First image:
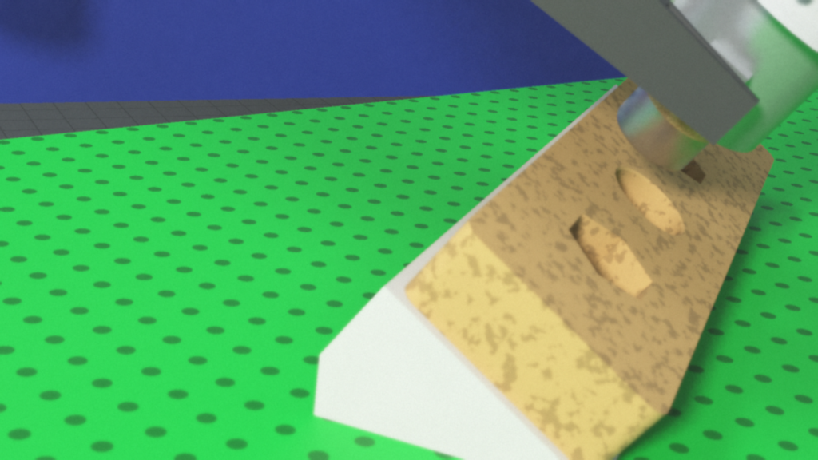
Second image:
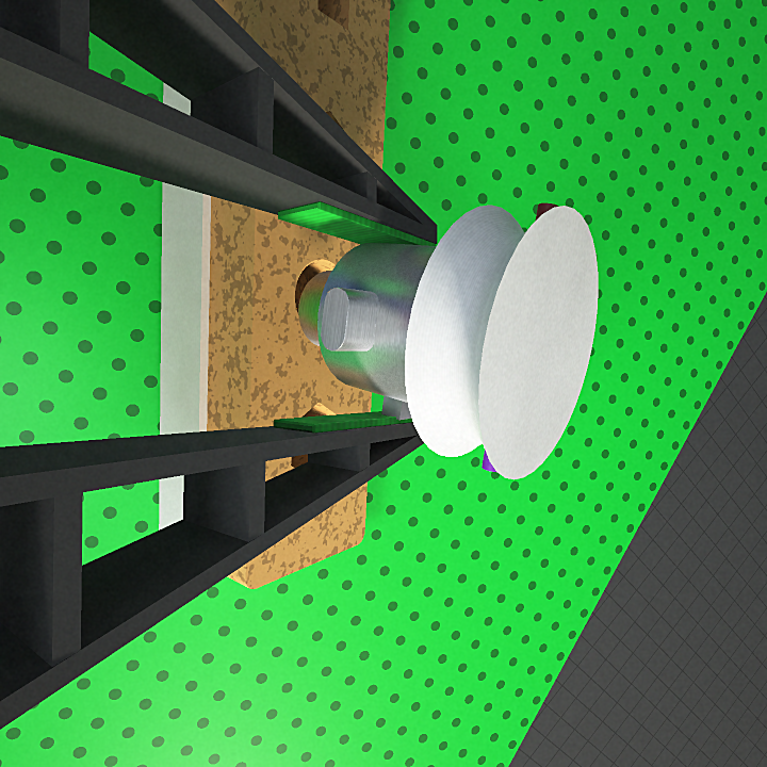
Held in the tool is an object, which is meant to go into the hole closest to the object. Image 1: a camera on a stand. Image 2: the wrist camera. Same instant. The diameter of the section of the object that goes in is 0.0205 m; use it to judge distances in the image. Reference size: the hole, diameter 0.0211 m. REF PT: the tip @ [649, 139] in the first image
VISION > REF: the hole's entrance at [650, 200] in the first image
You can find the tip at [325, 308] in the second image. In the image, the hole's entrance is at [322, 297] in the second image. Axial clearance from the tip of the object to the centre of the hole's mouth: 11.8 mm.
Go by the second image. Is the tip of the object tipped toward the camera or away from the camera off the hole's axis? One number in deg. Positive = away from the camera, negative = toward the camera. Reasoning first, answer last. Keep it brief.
If it were straight, the object would be seen about 45° from end-on
It's seen about 45° from end-on
Its back end leans 45 - 45 = 0°
Final answer: 0
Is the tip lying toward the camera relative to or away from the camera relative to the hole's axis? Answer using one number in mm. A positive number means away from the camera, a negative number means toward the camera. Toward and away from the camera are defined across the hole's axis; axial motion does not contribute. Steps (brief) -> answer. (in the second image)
The second image: tip at [325, 308], hole at [322, 297]
The first image: tip at [649, 139], hole at [650, 200]
Let g be the gap along the axis, d the offset away from the second image's camera, and s the offset downward in the second image
s ≈ 3.2 mm
In the second image it looks 0.8 mm out along the axis: 0.71 g + 0.71 d - 0.01 s = 0.8
In the first image it looks -10.3 mm across the axis (down is positive): 0.99 d + 0.12 s = -10.3
Solving: g = 12.0 mm, d = -10.8 mm
Final answer: -10.8
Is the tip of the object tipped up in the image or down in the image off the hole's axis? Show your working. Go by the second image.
Tip at [325, 308]
50 mm back along its center line: [489, 337]
If it were straight, that would be at [493, 312]
The difference has a component of 25.2 px down in the image
At about 4.71 px/mm, that's 25.2 / 4.71 = 5.4 mm
Its back end leans asin(5.4 / 50) = 6° that way, so its tip points up in the image
Final answer: Up
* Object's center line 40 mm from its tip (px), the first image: [771, 15]
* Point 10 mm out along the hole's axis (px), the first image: [679, 172]
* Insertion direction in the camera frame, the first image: [-0.61, 0.65, 0.46]
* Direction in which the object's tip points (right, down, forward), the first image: [-0.55, 0.63, 0.55]
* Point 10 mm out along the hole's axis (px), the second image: [347, 297]
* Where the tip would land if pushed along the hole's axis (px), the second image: [295, 307]
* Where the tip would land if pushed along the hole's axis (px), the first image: [615, 173]
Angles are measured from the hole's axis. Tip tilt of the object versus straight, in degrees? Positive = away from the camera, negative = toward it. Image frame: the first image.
+6°
